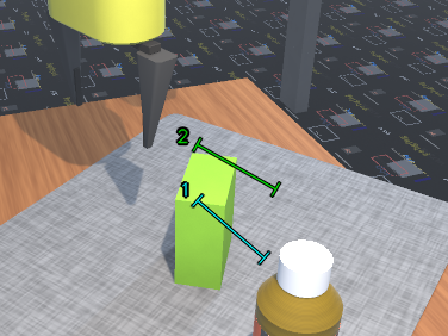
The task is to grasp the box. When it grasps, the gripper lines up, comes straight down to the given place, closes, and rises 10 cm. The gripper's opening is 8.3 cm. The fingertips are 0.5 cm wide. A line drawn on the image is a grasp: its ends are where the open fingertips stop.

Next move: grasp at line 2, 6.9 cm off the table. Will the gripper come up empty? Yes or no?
Yes
